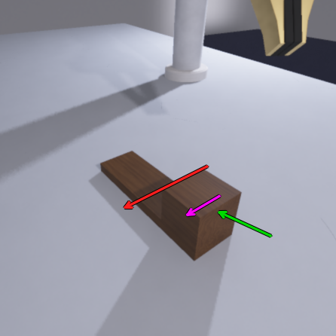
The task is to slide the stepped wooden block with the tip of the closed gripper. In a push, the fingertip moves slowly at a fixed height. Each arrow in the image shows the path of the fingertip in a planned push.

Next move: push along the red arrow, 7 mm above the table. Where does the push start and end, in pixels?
From (207, 166) to (125, 207)

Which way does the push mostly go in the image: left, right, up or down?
left

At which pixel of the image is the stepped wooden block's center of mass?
(173, 198)

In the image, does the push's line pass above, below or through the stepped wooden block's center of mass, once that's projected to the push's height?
Above it

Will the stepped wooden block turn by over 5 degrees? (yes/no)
yes
